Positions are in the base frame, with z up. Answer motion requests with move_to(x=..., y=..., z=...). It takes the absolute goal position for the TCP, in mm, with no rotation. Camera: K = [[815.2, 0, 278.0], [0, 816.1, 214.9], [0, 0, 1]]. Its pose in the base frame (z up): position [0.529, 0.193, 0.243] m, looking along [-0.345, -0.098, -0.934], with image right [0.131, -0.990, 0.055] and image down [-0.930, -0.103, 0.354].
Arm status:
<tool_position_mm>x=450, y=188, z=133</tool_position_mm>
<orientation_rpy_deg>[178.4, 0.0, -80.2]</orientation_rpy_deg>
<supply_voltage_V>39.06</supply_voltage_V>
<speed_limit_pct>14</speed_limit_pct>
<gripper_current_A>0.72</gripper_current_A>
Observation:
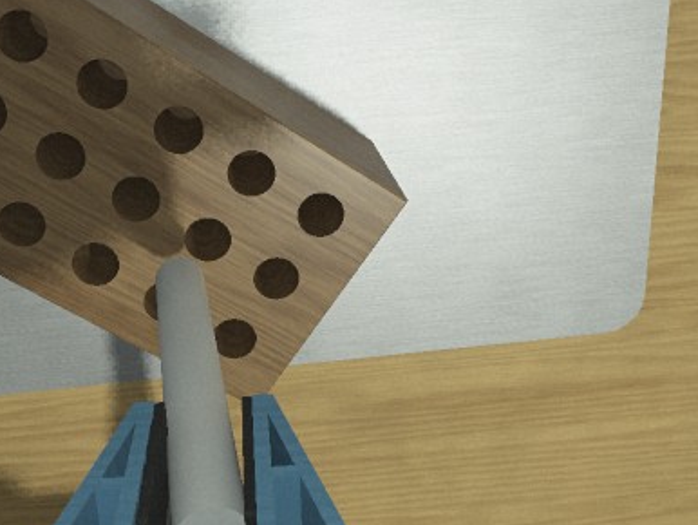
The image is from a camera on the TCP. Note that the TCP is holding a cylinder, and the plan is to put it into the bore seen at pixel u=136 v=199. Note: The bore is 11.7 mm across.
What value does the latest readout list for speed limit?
14%
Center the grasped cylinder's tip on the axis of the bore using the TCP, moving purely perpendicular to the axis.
move_to(x=461, y=201, z=133)
